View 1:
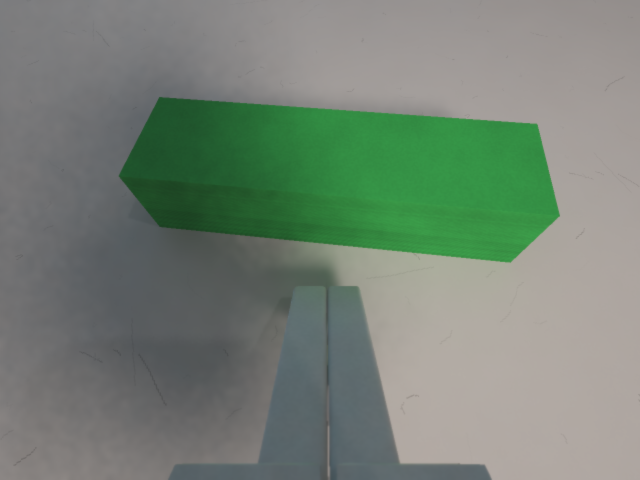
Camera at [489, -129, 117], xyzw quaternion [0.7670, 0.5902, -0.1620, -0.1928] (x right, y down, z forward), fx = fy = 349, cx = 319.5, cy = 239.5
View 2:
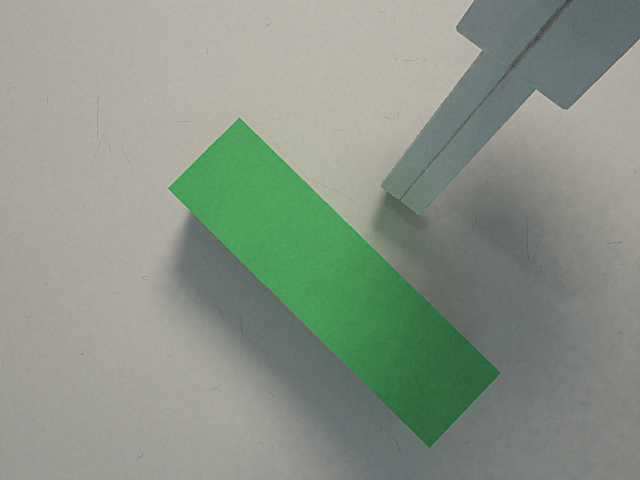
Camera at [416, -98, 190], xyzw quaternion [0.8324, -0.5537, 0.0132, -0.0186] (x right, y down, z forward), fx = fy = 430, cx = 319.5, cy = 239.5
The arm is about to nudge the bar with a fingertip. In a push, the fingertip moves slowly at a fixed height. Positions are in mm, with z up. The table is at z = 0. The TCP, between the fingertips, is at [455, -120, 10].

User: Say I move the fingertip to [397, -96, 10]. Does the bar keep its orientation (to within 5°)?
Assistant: No.

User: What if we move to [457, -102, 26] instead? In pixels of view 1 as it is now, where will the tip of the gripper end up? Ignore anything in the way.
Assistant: [392, 279]
